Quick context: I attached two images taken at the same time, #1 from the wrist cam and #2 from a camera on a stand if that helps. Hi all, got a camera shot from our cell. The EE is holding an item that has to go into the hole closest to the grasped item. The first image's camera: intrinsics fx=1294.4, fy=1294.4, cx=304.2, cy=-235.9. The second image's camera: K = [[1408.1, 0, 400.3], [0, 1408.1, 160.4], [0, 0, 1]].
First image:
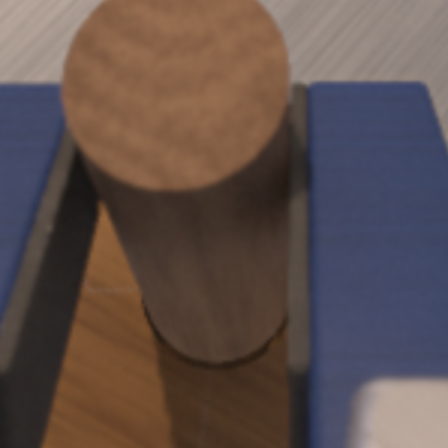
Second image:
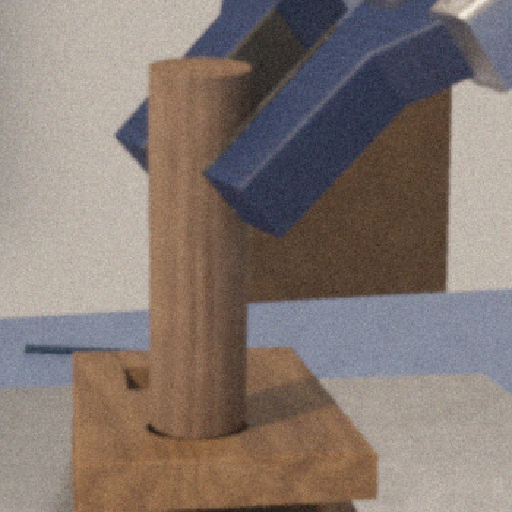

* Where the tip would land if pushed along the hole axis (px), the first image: (217, 283)
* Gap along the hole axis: 0.0015 m
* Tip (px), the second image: (198, 416)
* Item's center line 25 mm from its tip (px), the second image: (198, 259)
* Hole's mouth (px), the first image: (219, 284)
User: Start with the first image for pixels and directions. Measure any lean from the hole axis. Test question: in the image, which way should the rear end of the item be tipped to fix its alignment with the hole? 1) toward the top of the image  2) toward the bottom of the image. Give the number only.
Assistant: 2
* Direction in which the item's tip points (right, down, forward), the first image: [0.00, 0.57, 0.82]
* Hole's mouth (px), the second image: (197, 426)
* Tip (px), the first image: (219, 281)
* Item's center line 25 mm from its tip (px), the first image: (203, 207)
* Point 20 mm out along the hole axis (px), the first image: (244, 255)
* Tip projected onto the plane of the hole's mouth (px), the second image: (197, 426)
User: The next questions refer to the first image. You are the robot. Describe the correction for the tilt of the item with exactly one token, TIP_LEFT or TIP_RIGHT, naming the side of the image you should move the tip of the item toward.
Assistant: TIP_LEFT
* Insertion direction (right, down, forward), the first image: [-0.16, 0.47, 0.87]
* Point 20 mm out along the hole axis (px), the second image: (199, 295)
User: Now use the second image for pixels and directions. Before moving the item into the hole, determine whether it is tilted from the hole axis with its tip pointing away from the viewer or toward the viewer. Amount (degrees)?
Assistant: 11 deg away
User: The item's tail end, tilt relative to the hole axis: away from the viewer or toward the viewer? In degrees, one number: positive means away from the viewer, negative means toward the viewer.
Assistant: -11
